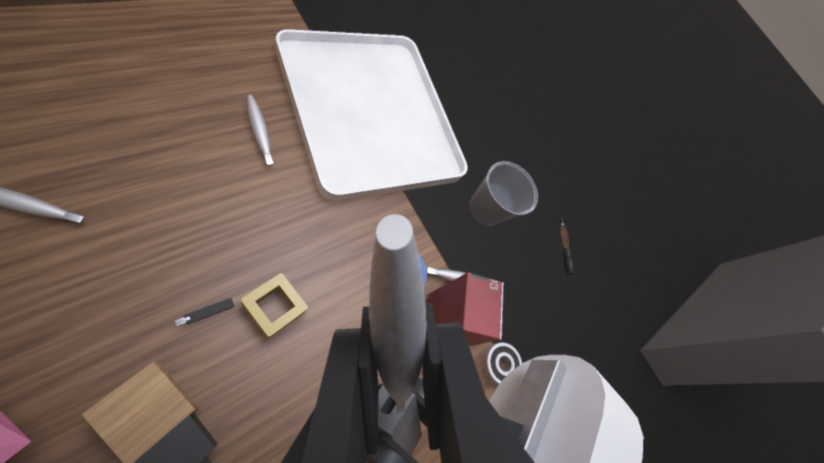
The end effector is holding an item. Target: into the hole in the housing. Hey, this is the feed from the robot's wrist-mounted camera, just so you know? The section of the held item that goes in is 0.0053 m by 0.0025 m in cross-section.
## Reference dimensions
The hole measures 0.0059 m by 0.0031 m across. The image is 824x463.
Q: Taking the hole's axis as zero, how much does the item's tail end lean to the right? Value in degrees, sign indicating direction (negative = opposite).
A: 3
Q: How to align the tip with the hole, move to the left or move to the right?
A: Left
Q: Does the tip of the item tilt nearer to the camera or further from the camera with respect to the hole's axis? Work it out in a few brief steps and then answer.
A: Tip at (401, 403)
50 mm back along its center line: (397, 318)
If it were straight, that would be at (375, 306)
The difference has a component of 17.9 px nearer to the camera
At about 4.97 px/mm, that's 17.9 / 4.97 = 3.6 mm
Its tail end leans asin(3.6 / 50) = 4° that way, so its tip points further from the camera
Final answer: Further
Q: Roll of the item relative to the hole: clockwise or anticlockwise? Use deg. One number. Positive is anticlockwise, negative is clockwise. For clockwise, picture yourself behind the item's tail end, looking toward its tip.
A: 32
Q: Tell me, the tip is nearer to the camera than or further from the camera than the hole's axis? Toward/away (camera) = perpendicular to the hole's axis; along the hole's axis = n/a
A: Nearer
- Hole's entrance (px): (389, 404)
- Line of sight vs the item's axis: 15°
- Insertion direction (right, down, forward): [0.07, 0.68, 0.73]
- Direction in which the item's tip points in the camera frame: [-0.01, 0.64, 0.77]
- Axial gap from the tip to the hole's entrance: 8.8 mm
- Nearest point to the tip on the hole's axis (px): (385, 393)
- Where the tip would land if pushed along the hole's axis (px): (404, 413)
